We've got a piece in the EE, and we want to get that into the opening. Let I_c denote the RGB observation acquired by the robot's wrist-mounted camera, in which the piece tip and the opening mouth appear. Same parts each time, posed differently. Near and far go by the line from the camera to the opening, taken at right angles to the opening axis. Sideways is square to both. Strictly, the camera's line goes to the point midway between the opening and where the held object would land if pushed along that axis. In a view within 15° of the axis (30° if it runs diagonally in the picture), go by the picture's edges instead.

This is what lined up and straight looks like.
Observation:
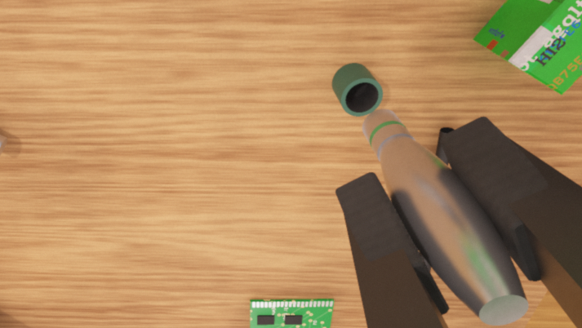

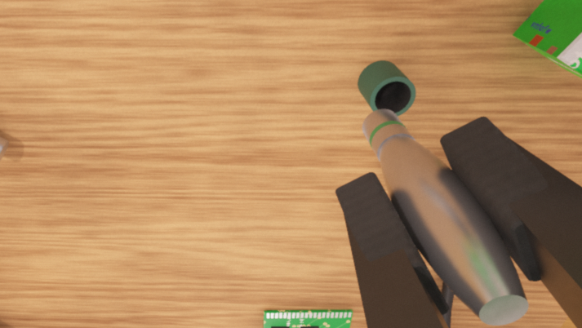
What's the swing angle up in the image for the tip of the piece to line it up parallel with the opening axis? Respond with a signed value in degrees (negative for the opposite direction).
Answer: 0
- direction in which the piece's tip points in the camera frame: [0.05, -0.57, 0.82]

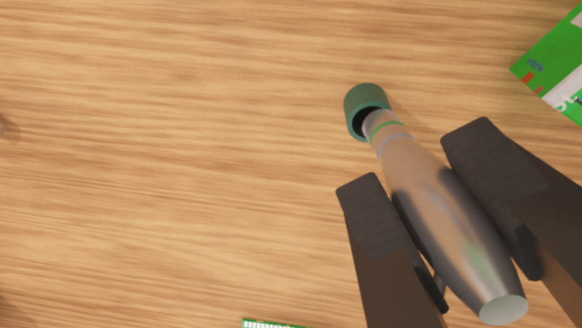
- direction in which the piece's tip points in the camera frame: [0.05, -0.57, 0.82]

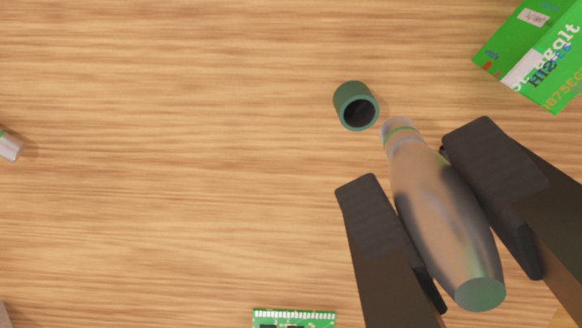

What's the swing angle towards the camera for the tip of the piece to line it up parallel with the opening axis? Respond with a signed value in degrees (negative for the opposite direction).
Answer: 5
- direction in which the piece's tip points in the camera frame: [0.19, -0.50, 0.85]

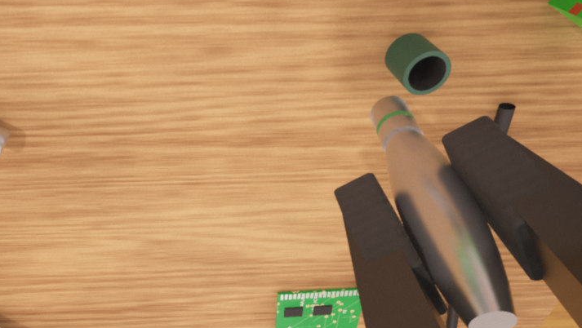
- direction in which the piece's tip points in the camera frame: [0.07, -0.66, 0.75]

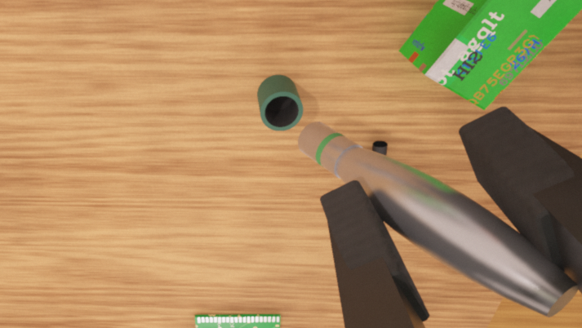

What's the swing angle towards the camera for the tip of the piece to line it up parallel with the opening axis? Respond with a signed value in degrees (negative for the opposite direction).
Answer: -12
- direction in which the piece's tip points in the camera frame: [-0.44, -0.51, 0.74]

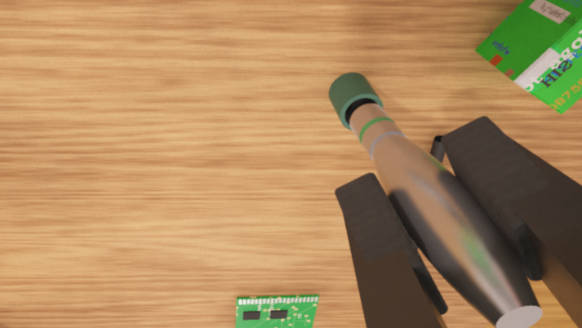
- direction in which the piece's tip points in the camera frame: [-0.07, -0.62, 0.78]

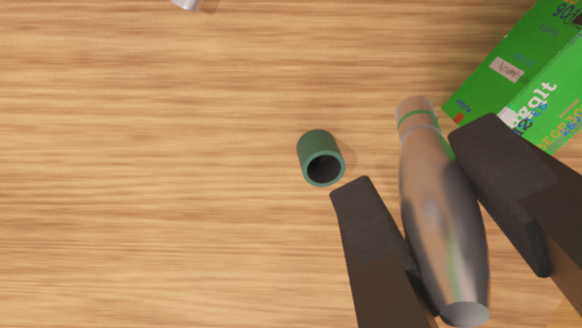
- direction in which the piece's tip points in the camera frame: [0.24, -0.63, 0.74]
